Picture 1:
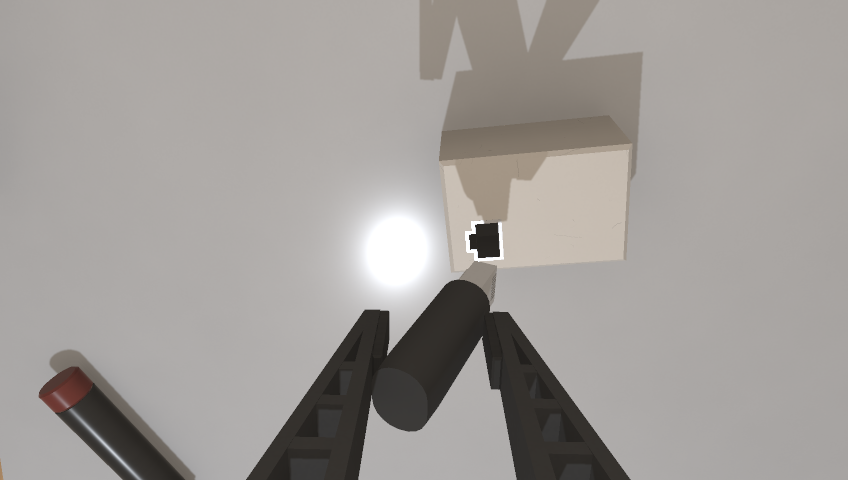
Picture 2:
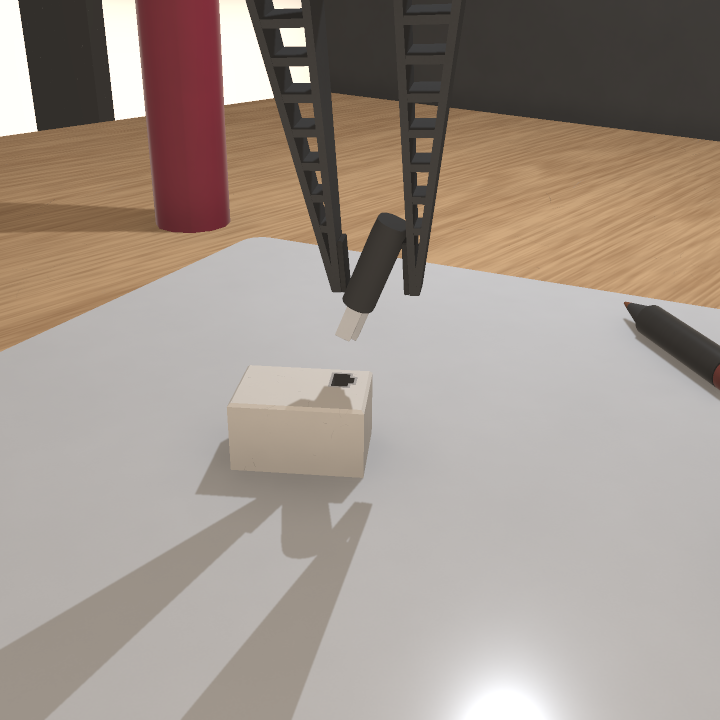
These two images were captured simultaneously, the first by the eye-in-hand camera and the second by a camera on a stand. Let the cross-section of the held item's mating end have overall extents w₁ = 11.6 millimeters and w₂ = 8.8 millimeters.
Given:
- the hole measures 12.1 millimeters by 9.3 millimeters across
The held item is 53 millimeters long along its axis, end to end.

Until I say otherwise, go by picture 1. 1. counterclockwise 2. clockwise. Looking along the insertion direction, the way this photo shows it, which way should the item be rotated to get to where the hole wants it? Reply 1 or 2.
1

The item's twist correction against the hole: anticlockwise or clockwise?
The twist correction is anticlockwise.

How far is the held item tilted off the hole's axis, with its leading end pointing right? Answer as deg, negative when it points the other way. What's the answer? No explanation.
21

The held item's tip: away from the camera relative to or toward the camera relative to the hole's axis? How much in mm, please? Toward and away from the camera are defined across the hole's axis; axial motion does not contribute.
away, 1.4 mm

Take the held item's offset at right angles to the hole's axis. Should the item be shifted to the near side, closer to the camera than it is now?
Yes

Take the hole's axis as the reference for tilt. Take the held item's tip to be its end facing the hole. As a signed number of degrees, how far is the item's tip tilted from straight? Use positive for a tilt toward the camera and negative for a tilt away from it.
-3°

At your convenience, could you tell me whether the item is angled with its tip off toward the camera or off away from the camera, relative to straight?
Away
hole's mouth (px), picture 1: [487, 240]
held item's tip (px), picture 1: [484, 280]
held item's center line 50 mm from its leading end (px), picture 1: [405, 391]
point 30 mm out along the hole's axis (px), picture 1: [492, 292]
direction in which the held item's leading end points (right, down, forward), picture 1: [0.42, -0.41, 0.81]
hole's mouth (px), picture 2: [340, 380]
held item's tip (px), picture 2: [345, 333]
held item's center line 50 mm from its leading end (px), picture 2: [390, 228]
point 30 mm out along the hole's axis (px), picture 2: [340, 314]
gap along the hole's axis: 21.3 mm
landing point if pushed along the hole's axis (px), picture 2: [345, 378]
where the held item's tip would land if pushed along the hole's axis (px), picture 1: [482, 244]
